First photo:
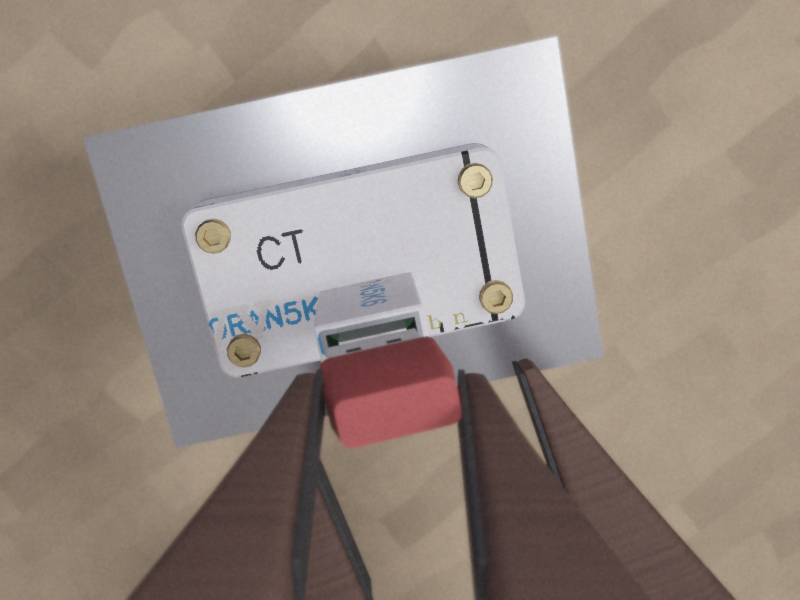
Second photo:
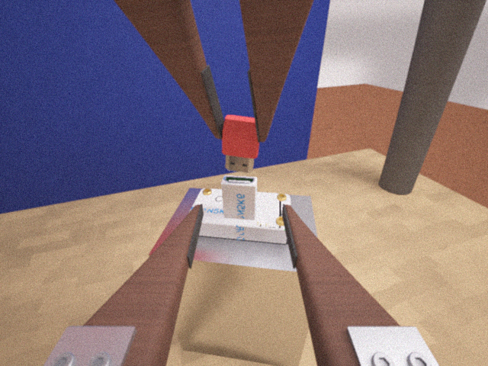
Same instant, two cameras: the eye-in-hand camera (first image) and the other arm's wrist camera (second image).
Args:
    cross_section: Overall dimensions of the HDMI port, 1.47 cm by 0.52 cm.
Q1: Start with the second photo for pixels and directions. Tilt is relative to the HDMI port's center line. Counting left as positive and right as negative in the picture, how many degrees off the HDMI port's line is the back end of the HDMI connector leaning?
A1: -6°
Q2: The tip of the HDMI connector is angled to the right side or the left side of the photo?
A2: It is angled to the left side.
